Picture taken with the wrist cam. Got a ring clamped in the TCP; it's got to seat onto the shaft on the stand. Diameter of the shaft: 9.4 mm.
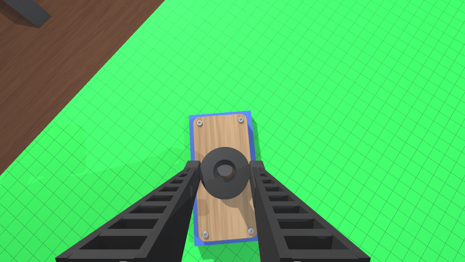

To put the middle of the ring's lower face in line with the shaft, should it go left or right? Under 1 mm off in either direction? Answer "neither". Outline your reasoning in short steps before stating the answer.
Leading end at [225, 175], shaft at [224, 168]
Gap along the axis ≈ 5.6 mm
Pushed straight on, it lands at [225, 175]
Its miss has a component of 0.7 px right
Scale that way ≈ 1.59 px/mm
Offset = 0.7 / 1.59 = 0.4 mm
Answer: neither
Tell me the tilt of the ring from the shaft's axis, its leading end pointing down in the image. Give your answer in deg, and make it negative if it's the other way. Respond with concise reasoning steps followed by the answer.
Leading end at [225, 175]
10 mm back along its center line: [224, 171]
If it were straight, that would be at [224, 175]
The difference has a component of 3.8 px up in the image
At about 1.82 px/mm, that's 3.8 / 1.82 = 2.1 mm
Its back end leans asin(2.1 / 10) = 12° that way, so its leading end points down in the image
Answer: 12
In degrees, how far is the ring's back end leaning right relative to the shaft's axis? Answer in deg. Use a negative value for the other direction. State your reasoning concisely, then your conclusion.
Leading end at [225, 175]
10 mm back along its center line: [224, 171]
If it were straight, that would be at [224, 175]
The difference has a component of 0.2 px right
At about 1.79 px/mm, that's 0.2 / 1.79 = 0.1 mm
Its back end leans asin(0.1 / 10) = 1° that way, so its leading end points left
Answer: 1
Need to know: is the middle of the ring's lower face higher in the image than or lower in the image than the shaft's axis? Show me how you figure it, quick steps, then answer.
Leading end at [225, 175], shaft at [224, 168]
Gap along the axis ≈ 5.6 mm
Pushed straight on, it lands at [225, 175]
Its miss has a component of 6.8 px down in the image
Scale that way ≈ 1.62 px/mm
Offset = 6.8 / 1.62 = 4.2 mm
Answer: Lower
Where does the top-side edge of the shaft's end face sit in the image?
[224, 160]
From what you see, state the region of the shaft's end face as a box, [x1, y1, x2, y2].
[217, 160, 232, 176]
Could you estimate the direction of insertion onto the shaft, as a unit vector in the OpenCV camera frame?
[0.00, 0.20, 0.98]
